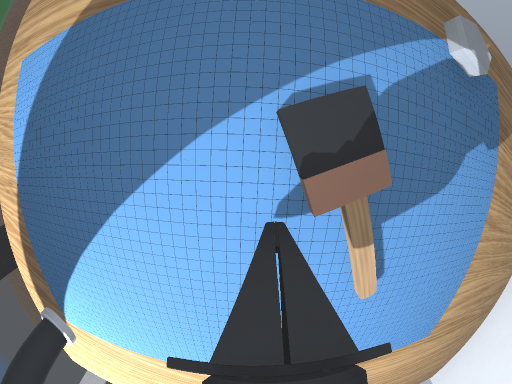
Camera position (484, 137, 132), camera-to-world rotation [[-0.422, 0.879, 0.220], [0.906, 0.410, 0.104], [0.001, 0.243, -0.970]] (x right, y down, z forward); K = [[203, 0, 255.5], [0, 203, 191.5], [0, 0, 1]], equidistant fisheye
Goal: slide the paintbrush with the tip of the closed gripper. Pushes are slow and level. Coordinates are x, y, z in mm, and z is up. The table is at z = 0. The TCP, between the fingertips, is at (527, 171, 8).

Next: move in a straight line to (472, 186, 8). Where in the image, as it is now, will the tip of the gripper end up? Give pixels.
(332, 160)

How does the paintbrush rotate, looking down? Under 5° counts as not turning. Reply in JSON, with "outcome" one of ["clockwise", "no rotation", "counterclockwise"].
{"outcome": "clockwise"}
